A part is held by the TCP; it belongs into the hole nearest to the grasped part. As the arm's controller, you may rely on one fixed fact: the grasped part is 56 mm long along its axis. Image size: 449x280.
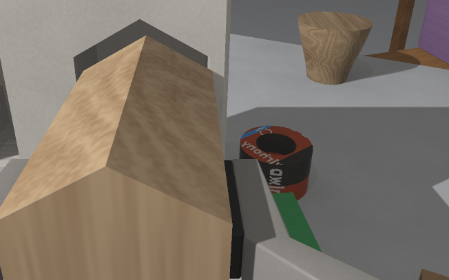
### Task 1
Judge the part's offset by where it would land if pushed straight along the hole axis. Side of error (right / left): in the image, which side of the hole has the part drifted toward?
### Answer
Right
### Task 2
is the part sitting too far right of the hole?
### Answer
yes
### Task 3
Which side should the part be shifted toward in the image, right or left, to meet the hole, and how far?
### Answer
Left, 2 mm
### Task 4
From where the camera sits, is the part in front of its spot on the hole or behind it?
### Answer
behind
